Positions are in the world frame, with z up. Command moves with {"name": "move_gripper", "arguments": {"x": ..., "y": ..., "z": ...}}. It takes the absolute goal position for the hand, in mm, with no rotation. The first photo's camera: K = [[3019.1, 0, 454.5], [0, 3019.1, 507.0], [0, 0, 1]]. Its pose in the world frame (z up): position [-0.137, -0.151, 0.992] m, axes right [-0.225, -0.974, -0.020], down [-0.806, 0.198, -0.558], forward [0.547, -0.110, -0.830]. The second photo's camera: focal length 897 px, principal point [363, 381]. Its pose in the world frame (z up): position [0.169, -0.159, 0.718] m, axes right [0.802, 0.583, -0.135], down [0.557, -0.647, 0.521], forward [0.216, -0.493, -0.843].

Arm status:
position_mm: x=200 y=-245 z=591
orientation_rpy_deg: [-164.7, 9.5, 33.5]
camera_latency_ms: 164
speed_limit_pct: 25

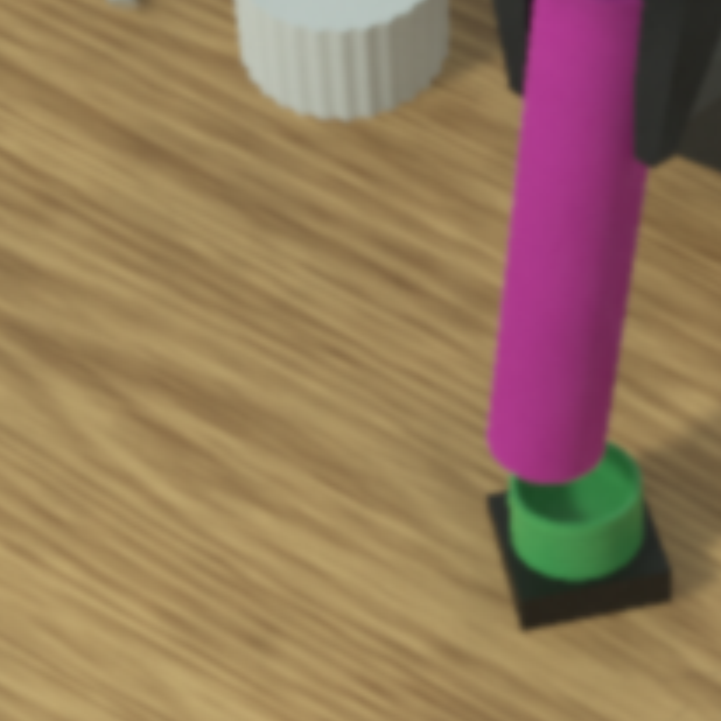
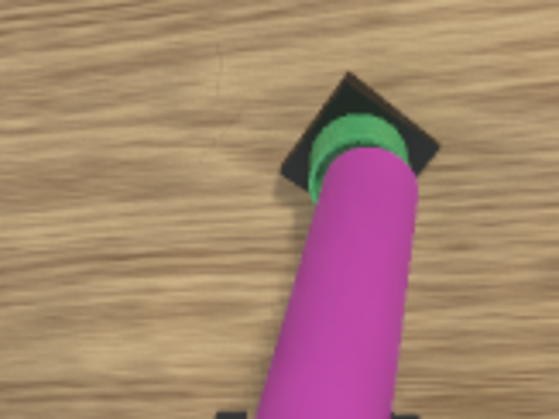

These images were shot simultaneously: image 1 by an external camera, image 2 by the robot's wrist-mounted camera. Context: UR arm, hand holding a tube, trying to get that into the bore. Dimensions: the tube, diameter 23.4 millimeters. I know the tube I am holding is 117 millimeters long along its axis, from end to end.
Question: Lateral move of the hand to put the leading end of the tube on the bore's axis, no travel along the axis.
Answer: {"name": "move_gripper", "arguments": {"x": 201, "y": -251, "z": 591}}
